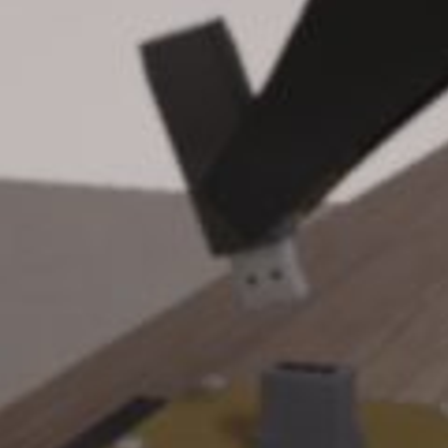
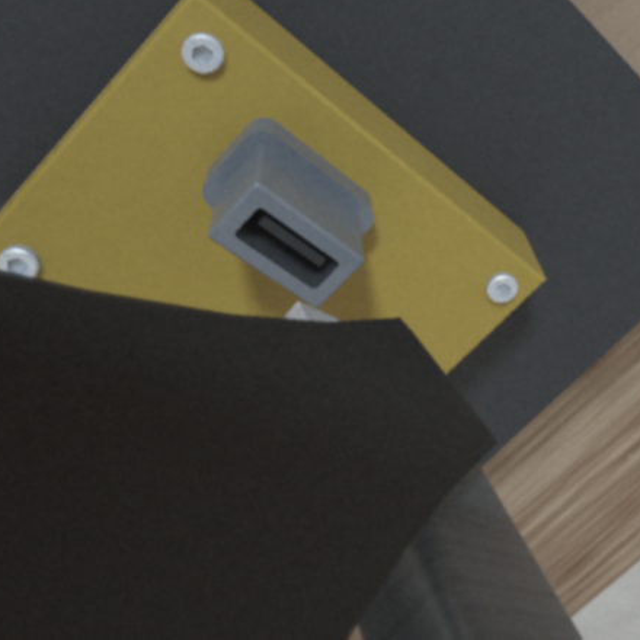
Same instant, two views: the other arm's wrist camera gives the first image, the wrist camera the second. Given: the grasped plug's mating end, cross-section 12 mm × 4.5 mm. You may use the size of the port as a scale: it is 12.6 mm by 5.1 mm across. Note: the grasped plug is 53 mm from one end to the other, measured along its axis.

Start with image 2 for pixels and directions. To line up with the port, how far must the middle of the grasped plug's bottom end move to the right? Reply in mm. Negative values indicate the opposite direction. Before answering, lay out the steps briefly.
Tip at [325, 332], port at [288, 249]
Gap along the axis ≈ 13.0 mm
Pushed straight in, it lands at [324, 277]
Its miss has a component of 36.5 px to the right
Scale that way ≈ 8.14 px/mm
Offset = 36.5 / 8.14 = 4.5 mm
=> -4.5

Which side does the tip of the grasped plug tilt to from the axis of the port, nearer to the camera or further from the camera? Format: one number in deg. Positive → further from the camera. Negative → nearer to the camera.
-6

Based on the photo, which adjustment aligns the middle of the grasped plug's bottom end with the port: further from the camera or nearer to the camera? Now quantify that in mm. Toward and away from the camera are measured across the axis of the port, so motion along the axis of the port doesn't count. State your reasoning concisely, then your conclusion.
Image 2: tip at [325, 332], port at [288, 249]
Image 1: tip at [277, 301], port at [307, 368]
Let g be the gap along the axis, d the offset away from image 2's camera, and s the offset to the right in image 2
s ≈ 4.5 mm
In image 2 it looks 9.3 mm out along the axis: 0.47 g + 0.88 d - 0.04 s = 9.3
In image 1 it looks 13.1 mm out along the axis: 0.95 g + 0.3 d - 0.09 s = 13.1
Solving: g = 13.0 mm, d = 3.8 mm
=> nearer, 3.8 mm

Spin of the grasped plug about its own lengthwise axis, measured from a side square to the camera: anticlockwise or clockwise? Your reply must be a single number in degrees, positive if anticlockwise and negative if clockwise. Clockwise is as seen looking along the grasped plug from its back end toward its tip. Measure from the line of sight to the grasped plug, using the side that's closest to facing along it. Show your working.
Across its tip, its midline runs from [313, 346] to [337, 318]
Square to the camera, that would run from [307, 341] to [343, 323]
So it's rolled about 31° anticlockwise
=> 31

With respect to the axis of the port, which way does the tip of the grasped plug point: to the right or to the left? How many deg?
left, 17 degrees

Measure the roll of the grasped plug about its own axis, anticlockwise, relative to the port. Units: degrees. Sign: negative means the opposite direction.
1

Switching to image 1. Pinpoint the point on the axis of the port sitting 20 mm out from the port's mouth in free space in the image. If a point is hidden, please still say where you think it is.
[304, 268]

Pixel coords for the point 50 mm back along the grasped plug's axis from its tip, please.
[186, 47]

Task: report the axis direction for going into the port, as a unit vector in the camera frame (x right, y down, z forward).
[0.00, 0.92, 0.40]

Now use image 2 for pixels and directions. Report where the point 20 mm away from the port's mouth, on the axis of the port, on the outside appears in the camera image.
[283, 338]

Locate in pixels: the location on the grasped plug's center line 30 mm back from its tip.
[425, 534]

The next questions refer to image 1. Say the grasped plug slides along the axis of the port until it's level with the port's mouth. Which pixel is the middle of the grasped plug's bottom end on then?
[279, 365]
